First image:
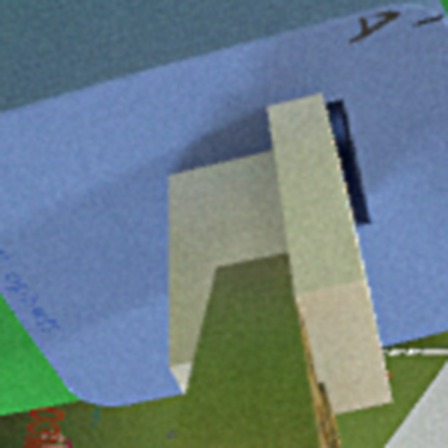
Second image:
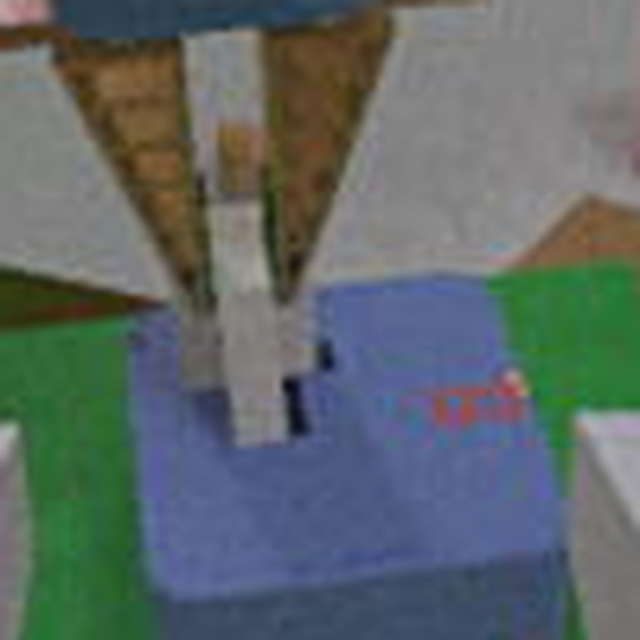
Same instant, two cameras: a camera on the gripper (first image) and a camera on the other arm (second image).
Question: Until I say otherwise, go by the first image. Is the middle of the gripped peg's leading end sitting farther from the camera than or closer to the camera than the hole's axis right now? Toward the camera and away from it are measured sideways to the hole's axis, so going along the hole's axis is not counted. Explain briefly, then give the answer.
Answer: The first image: leading end at (257,178), hole at (274,188)
The second image: leading end at (254,397), hole at (271,390)
Let g be the gap along the axis, d the offset away from the first image's camera, and s the offset to the right in the first image
s ≈ -2.7 mm
In the first image it looks -2.2 mm out along the axis: 0.68 g + 0.73 d + 0.01 s = -2.2
In the second image it looks -3.6 mm across the axis (right is positive): 1.0 d + 0.04 s = -3.6
Solving: g = 0.6 mm, d = -3.5 mm
=> closer
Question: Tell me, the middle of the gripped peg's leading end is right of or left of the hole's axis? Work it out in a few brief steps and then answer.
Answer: Leading end at (257,178), hole at (274,188)
Gap along the axis ≈ 0.6 mm
Pushed straight in, it lands at (256,176)
Its miss has a component of 15.1 px left
Scale that way ≈ 5.71 px/mm
Offset = 15.1 / 5.71 = 2.6 mm
=> left
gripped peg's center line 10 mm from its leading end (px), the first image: (261,218)
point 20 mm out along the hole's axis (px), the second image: (265,318)
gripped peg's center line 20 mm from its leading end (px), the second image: (246,326)
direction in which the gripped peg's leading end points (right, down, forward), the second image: [0.06, 0.73, 0.69]
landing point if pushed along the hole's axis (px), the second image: (255,399)
